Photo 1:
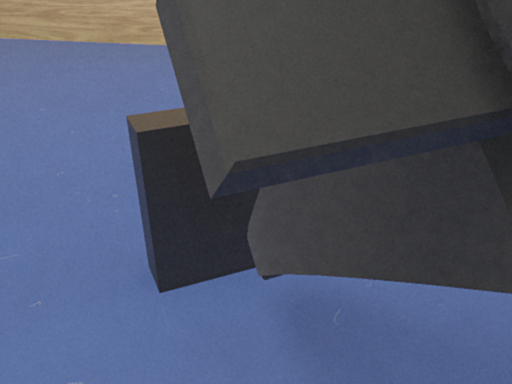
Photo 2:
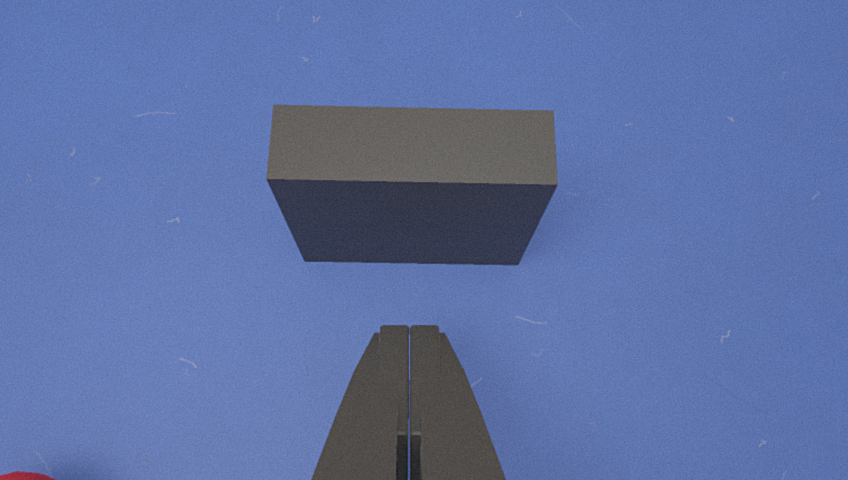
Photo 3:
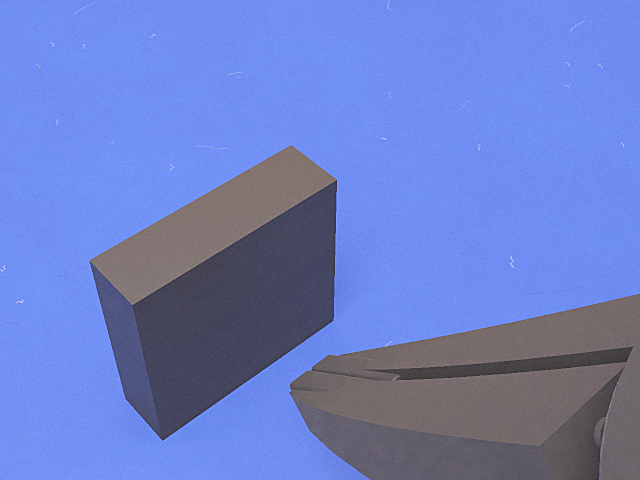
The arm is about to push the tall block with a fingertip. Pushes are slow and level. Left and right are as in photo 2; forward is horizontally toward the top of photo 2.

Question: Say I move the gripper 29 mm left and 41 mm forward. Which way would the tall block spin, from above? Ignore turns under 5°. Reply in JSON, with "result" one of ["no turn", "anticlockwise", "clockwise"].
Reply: {"result": "clockwise"}

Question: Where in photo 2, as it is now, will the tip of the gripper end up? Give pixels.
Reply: [308, 204]

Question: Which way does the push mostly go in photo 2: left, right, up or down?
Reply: up

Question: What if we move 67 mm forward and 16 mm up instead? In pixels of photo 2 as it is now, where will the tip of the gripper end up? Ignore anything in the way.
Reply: [411, 95]

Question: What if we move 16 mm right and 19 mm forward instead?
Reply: [469, 280]
